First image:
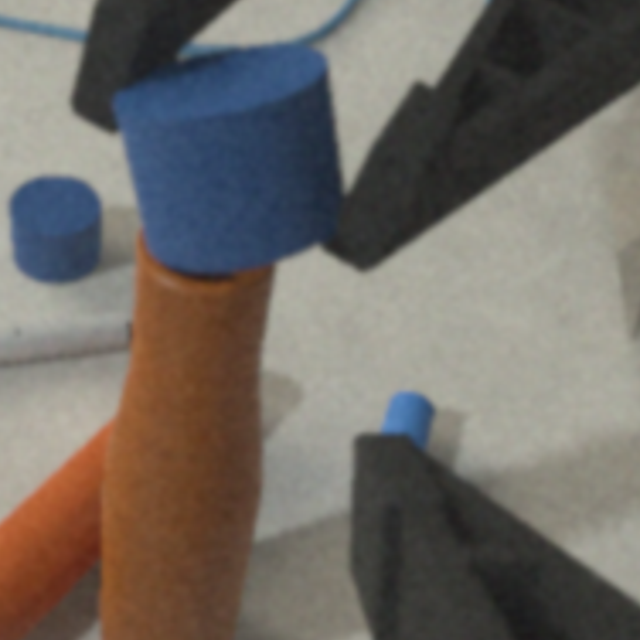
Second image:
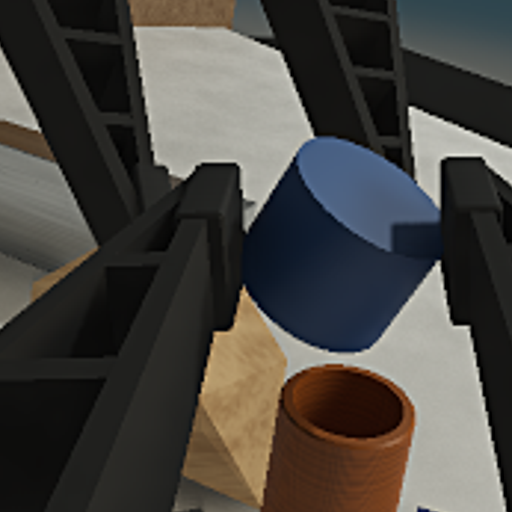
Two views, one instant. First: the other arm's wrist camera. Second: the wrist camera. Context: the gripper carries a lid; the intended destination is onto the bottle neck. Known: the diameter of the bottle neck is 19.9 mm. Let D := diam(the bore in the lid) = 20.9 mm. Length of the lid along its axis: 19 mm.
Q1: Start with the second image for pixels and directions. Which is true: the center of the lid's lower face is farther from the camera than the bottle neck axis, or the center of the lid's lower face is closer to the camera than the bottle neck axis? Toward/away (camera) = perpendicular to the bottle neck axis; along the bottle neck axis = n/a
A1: Farther

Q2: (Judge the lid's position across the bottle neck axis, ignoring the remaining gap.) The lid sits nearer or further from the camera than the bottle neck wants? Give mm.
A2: Further, 7.4 mm.
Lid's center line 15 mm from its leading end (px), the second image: [361, 213]
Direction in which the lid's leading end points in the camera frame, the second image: [-0.51, 0.79, 0.35]
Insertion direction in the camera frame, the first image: [-0.05, 0.68, 0.73]

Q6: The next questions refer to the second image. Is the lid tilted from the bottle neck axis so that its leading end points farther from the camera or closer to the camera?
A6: Farther
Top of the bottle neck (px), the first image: [208, 242]
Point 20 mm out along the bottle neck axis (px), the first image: [220, 124]
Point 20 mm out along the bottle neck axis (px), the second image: [372, 275]

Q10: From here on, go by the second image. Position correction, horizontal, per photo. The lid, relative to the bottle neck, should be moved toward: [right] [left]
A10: Right

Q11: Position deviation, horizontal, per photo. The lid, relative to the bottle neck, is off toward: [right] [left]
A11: Left
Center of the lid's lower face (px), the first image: [246, 225]
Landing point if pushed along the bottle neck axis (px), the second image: [297, 363]
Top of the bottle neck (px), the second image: [348, 402]
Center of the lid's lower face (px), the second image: [310, 287]

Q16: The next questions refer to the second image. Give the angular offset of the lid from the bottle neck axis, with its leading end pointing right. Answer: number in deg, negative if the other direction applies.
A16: -22
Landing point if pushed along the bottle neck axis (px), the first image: [236, 298]
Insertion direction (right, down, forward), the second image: [-0.17, 0.96, 0.22]
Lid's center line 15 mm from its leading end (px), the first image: [225, 110]
